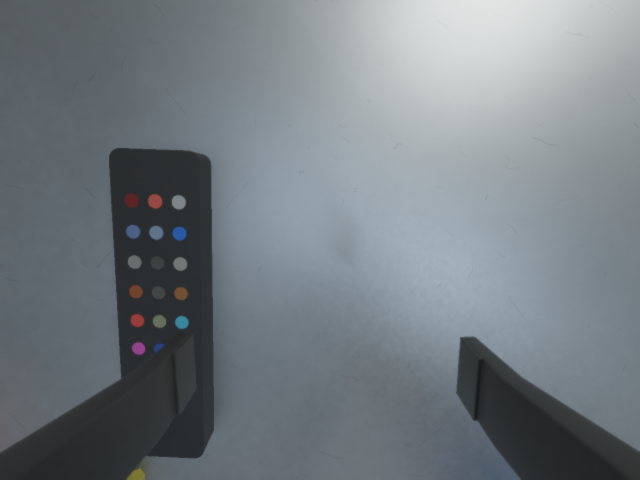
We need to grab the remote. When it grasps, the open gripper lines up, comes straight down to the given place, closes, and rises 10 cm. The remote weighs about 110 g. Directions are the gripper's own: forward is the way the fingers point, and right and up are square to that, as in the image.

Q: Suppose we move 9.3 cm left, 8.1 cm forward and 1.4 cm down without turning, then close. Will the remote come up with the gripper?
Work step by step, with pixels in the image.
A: Open fingertips: [88, 312] and [238, 313]
Their height above the table: 0.6 cm
Way in: clear.
The fingers overlap it by 1.3 cm from their tips.
Width at the pads: 4.5 cm
Once gripped, the pads press on it head-on.
Weight: about 110 g
Center of mass: [167, 308], 0.4 cm horizontally from the middle of where it's gripped
The pads can hold that.
Answer: Yes
